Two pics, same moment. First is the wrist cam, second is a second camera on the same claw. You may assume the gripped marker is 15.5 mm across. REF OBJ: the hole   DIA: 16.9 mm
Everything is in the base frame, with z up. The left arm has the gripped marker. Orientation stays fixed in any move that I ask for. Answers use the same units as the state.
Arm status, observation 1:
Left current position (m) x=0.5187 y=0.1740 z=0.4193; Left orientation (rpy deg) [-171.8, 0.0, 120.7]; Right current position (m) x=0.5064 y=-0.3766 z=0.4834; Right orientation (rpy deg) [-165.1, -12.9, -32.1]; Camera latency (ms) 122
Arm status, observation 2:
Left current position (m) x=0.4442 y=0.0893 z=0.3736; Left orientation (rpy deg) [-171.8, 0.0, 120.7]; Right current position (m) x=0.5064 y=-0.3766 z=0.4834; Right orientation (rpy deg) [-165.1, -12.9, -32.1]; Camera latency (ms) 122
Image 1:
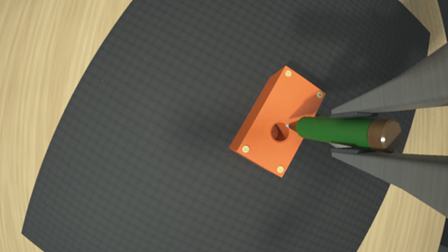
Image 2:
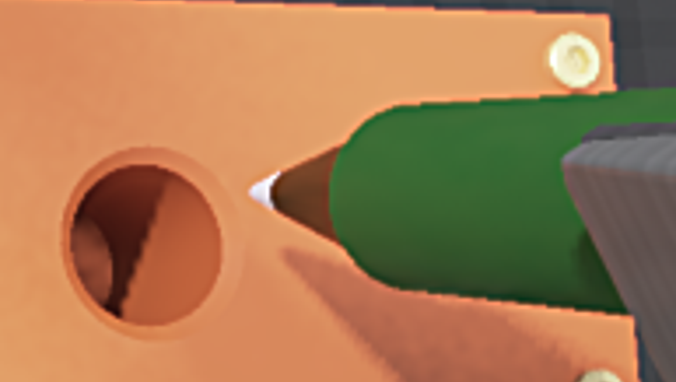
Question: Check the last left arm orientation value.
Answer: [-171.8, 0.0, 120.7]
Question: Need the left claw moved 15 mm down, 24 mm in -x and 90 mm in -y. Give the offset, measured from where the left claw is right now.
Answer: x=-0.0240 y=-0.0900 z=-0.0150
